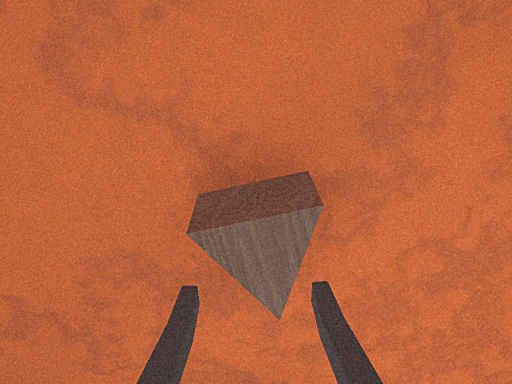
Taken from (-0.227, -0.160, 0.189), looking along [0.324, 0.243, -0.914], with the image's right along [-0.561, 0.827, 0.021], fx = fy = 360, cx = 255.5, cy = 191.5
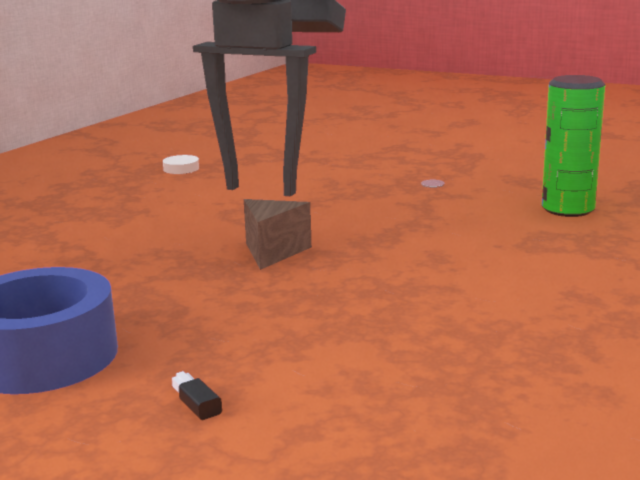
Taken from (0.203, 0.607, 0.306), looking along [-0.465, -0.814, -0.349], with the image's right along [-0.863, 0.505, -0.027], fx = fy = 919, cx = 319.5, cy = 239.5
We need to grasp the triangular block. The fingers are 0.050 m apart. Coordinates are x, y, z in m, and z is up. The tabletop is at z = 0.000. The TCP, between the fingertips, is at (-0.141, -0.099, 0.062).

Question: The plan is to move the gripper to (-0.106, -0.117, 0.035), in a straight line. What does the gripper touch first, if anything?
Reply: The triangular block
